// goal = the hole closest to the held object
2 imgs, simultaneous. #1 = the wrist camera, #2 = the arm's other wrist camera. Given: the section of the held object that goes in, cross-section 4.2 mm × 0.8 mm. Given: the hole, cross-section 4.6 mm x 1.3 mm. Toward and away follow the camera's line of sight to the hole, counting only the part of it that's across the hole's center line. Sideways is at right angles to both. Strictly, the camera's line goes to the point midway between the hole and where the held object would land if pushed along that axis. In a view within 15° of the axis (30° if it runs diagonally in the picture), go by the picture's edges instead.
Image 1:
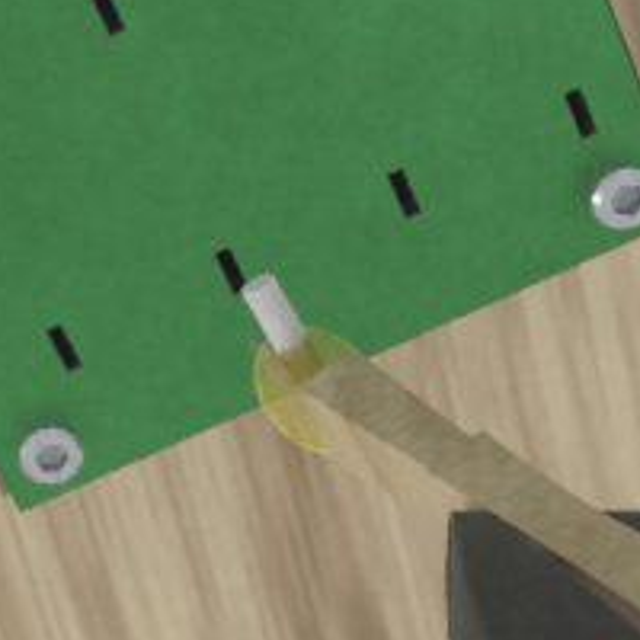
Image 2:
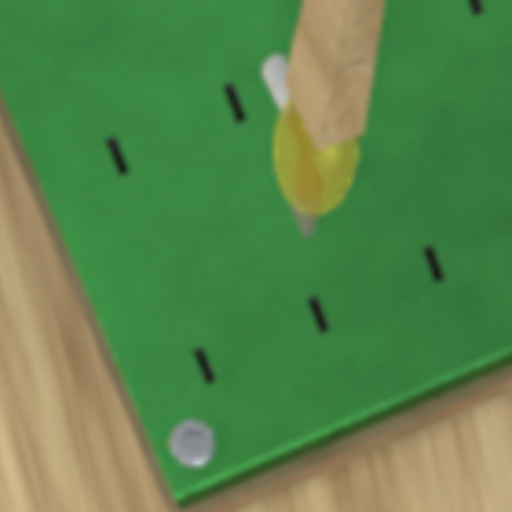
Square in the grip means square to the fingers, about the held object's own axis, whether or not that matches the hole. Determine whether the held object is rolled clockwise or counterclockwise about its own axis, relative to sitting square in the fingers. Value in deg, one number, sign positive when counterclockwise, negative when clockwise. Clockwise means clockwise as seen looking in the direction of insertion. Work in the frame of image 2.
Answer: 31
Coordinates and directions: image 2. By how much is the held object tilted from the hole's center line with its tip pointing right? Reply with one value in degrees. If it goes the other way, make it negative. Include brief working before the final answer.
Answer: Tip at [301, 222]
20 mm back along its center line: [330, 75]
If it were straight, that would be at [300, 118]
The difference has a component of 29.4 px right
At about 10.27 px/mm, that's 29.4 / 10.27 = 2.9 mm
Its tail end leans asin(2.9 / 20) = 8° that way, so its tip points left
=> -8
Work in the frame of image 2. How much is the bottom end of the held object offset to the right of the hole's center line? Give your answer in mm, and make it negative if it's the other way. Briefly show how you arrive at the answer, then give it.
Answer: Tip at [301, 222], hole at [318, 315]
Gap along the axis ≈ 20.5 mm
Pushed straight in, it lands at [301, 297]
Its miss has a component of 17.1 px left
Scale that way ≈ 7.28 px/mm
Offset = 17.1 / 7.28 = 2.3 mm
=> -2.3
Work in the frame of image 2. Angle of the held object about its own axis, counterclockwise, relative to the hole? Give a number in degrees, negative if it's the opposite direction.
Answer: 3
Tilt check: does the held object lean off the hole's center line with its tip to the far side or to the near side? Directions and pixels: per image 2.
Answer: near side
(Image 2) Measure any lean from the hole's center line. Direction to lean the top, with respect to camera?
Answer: Toward the camera.
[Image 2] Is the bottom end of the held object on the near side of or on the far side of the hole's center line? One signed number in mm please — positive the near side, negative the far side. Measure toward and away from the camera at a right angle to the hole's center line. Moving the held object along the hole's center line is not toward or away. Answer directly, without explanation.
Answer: -2.2
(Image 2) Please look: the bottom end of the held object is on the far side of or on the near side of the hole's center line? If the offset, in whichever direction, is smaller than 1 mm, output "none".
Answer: far side
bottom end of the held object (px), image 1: [263, 355]
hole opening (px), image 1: [232, 272]
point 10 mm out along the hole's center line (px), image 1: [259, 320]
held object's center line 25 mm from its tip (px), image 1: [404, 444]
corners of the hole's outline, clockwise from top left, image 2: [307, 300], [316, 296], [329, 329], [321, 333]
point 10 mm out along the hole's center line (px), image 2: [319, 282]
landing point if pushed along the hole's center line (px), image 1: [207, 252]
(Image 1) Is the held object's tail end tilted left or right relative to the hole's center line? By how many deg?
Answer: 13 degrees right
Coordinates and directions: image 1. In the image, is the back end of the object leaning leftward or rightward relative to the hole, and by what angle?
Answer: Rightward, 13°
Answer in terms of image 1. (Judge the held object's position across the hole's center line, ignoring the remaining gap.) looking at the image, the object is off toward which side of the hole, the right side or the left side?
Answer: the left side
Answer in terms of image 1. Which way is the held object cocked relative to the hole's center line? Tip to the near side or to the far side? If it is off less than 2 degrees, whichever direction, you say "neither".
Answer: far side
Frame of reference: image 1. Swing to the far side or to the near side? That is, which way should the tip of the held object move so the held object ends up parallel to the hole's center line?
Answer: near side
